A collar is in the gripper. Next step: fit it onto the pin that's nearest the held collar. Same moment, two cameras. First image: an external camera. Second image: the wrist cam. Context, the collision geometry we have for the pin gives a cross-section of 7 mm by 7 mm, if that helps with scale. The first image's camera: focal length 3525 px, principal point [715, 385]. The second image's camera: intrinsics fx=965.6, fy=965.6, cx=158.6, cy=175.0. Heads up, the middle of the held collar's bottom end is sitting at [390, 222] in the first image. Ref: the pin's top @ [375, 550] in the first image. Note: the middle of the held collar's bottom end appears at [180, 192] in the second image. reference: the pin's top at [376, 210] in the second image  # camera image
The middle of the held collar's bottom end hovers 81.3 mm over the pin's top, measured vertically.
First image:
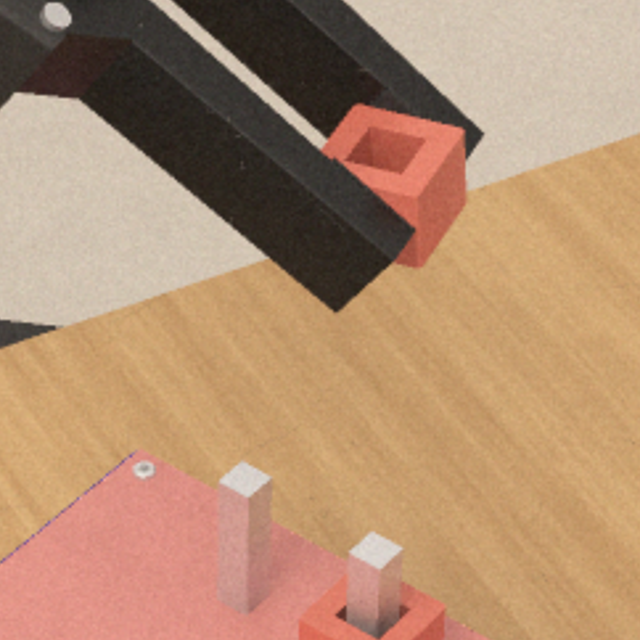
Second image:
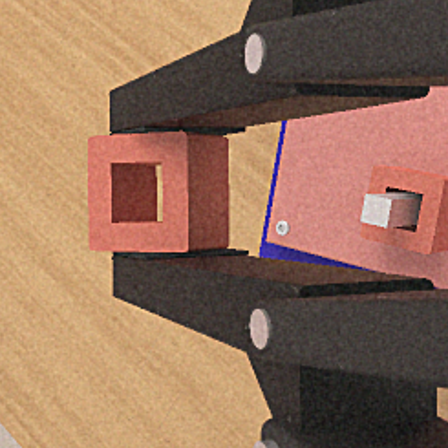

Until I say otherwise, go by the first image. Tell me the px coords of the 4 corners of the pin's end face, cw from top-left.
[348, 552], [372, 531], [403, 548], [379, 569]
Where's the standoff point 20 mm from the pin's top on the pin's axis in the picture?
[379, 470]
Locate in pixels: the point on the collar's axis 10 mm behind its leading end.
[387, 174]
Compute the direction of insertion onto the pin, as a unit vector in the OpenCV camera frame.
[-0.10, 0.74, 0.66]
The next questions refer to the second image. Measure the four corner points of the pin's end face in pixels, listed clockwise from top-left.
[365, 193], [391, 199], [386, 227], [360, 221]
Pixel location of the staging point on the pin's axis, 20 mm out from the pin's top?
[340, 212]
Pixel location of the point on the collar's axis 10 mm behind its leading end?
[151, 192]
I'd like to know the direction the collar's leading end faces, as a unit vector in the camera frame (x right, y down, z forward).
[0.52, 0.02, 0.85]
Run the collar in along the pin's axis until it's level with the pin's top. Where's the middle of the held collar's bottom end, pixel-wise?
[368, 189]
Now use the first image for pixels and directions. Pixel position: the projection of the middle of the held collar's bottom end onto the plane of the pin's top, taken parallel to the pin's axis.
[373, 572]
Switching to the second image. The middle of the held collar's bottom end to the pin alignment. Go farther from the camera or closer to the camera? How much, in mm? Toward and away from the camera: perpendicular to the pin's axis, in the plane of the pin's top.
Closer, 2 mm
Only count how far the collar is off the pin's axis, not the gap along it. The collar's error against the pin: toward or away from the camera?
Away
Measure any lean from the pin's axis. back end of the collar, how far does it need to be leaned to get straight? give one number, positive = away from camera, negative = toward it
+4.9°
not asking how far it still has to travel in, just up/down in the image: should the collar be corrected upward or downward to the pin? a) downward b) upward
a
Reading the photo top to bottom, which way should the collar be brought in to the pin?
Toward the bottom
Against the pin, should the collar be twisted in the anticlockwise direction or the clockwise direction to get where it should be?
clockwise
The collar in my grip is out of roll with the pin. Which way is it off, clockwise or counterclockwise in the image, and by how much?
Counterclockwise, by 12.5°.
